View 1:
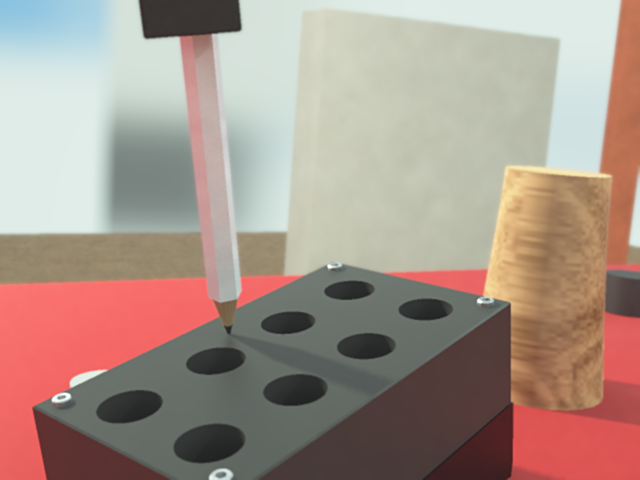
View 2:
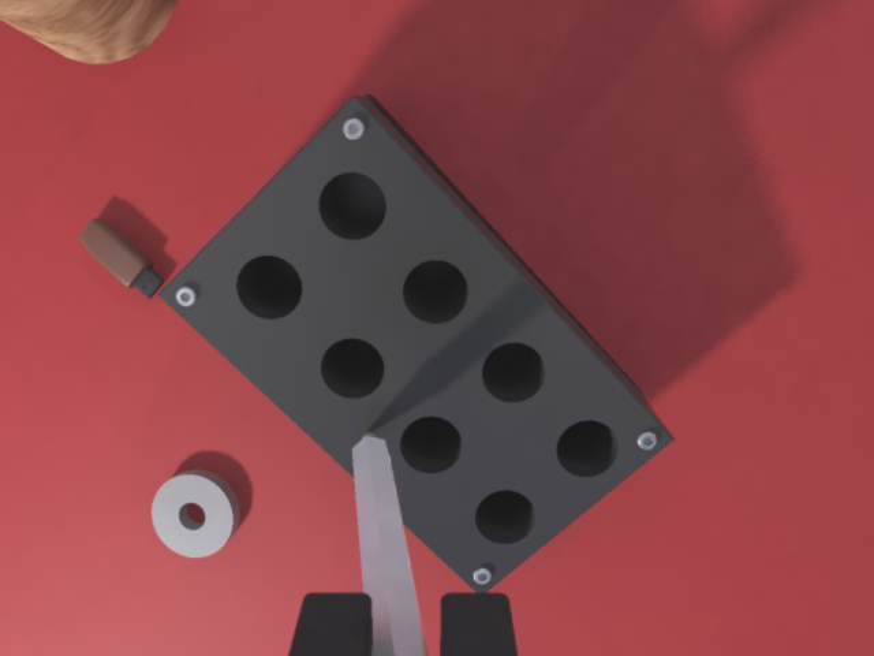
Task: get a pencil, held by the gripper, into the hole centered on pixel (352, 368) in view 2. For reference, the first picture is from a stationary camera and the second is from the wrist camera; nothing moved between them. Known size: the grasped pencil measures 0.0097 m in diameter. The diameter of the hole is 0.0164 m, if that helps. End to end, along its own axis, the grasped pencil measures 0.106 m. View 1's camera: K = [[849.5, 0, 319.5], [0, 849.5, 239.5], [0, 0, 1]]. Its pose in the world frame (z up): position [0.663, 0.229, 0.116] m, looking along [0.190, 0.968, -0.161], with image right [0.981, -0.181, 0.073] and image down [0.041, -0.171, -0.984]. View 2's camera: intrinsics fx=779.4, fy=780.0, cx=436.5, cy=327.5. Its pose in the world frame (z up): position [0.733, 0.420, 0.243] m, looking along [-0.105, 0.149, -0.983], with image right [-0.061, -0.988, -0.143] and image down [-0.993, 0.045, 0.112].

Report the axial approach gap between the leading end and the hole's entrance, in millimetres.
0.2

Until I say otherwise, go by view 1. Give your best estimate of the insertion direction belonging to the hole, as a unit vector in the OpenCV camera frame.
[0.07, 0.94, 0.32]

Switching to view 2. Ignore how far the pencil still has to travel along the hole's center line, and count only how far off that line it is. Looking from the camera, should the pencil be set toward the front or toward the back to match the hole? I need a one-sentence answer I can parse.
It should be set toward the front.

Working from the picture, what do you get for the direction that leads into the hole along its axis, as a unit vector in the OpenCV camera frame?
[-0.01, -0.27, 0.96]

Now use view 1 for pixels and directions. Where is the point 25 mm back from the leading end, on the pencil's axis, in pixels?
(221, 257)

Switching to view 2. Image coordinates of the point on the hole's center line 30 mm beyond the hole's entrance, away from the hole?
(339, 412)

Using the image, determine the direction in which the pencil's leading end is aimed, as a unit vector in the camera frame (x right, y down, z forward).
[-0.14, -0.25, 0.96]

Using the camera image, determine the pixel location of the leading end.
(368, 432)

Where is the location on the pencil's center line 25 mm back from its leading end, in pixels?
(373, 473)

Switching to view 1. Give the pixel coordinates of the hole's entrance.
(288, 322)

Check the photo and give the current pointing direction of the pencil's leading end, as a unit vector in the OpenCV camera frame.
[0.04, 0.90, 0.44]

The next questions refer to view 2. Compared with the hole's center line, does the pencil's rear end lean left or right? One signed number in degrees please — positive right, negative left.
7

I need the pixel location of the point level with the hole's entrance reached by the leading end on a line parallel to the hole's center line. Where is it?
(368, 432)

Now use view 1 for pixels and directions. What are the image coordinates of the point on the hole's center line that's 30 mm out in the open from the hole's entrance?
(279, 227)

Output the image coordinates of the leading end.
(228, 333)

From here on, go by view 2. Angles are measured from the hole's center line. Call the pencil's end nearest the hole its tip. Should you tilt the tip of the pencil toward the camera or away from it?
toward

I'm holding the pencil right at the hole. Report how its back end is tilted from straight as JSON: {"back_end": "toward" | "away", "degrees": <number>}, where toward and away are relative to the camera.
{"back_end": "toward", "degrees": 3}

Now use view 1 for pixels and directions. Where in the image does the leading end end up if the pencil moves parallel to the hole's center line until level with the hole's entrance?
(229, 333)

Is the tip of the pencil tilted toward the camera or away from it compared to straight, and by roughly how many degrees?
Away from the camera, 8°

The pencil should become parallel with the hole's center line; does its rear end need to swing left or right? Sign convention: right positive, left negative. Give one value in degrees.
-1
